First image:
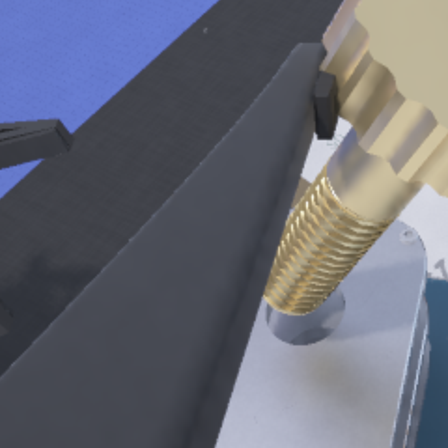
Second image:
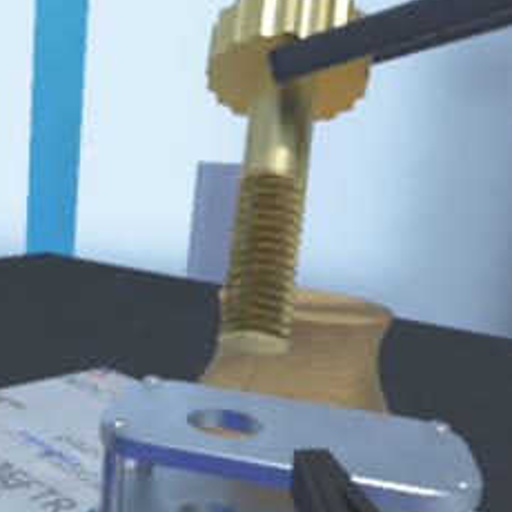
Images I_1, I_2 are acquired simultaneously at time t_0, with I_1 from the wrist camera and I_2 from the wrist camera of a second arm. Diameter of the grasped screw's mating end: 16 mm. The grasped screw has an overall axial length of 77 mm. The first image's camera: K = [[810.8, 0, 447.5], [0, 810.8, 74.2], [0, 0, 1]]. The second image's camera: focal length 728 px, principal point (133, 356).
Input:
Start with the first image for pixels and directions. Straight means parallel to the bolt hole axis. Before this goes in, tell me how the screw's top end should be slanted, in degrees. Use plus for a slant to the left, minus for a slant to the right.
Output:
+26°
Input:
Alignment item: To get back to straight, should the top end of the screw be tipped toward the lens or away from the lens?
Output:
The top end should be tipped 12° away from the lens.
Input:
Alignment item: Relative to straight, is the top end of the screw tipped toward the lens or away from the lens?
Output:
The top end is tipped 12° toward the lens.
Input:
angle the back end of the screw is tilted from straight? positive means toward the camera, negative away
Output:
+12°
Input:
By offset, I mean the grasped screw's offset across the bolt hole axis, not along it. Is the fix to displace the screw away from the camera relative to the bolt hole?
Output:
Yes
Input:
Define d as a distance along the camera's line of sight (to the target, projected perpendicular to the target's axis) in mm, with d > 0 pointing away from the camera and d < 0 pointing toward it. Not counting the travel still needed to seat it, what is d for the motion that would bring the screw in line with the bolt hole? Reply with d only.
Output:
3.9
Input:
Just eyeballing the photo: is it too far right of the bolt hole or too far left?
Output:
It's too far left.
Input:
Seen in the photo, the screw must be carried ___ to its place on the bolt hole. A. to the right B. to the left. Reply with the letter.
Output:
A
